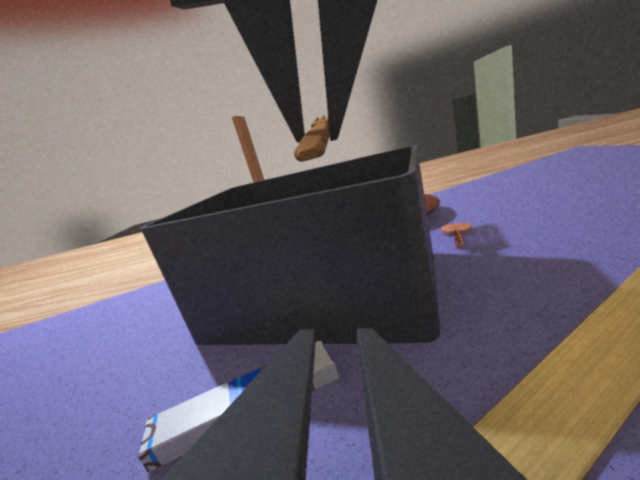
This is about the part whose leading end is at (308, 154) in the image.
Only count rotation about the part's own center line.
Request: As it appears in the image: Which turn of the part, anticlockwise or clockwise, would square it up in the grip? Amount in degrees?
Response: clockwise, 11 degrees
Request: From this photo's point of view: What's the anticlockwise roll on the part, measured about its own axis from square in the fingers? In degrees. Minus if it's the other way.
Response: 11
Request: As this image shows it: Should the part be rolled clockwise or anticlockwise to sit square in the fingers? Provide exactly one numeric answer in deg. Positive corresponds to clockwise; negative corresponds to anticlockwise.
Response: 11
